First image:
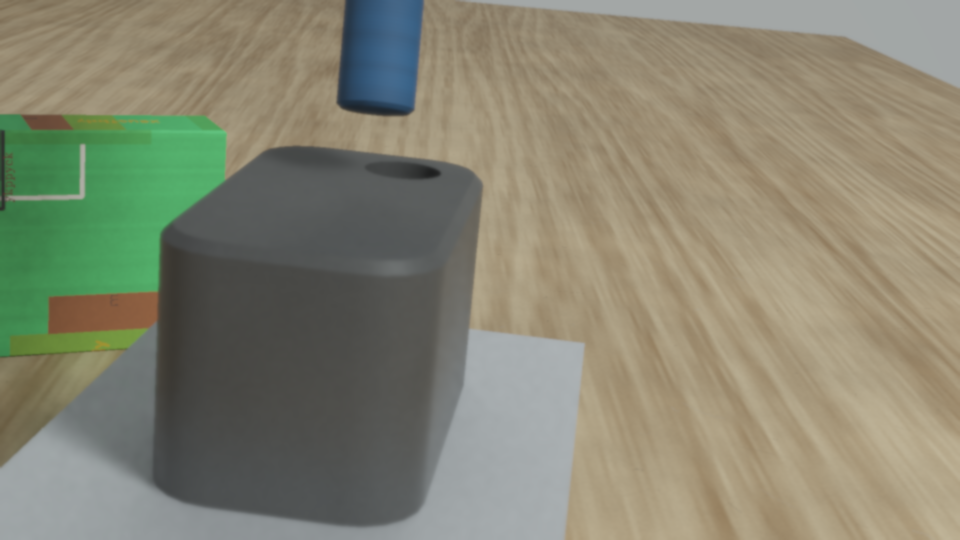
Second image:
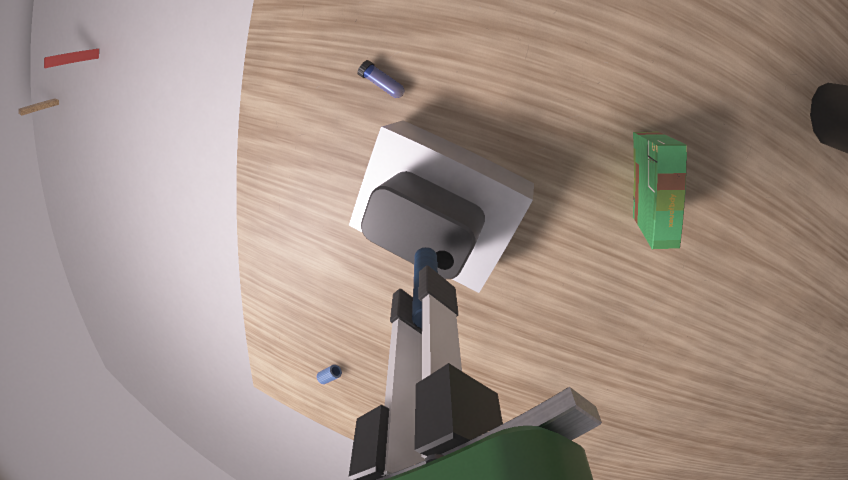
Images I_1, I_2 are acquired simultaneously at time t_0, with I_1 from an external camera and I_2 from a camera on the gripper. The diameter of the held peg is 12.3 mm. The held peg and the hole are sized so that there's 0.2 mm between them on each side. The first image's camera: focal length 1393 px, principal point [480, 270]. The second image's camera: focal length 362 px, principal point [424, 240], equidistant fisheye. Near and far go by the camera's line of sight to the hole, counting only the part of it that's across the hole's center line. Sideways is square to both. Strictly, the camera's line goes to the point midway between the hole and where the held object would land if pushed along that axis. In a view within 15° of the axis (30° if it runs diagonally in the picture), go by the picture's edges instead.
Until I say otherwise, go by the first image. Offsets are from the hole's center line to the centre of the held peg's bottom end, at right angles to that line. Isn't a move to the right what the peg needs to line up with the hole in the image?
Yes
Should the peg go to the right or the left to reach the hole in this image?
The right
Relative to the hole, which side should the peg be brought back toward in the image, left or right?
Right
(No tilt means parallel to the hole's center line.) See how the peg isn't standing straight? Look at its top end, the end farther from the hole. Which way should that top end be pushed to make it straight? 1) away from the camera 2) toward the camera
2
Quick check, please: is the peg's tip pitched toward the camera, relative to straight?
Yes
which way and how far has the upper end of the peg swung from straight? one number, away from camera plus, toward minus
+18°
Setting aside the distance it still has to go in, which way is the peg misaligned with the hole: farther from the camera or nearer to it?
Nearer
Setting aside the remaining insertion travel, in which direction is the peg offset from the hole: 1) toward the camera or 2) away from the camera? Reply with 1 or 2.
1
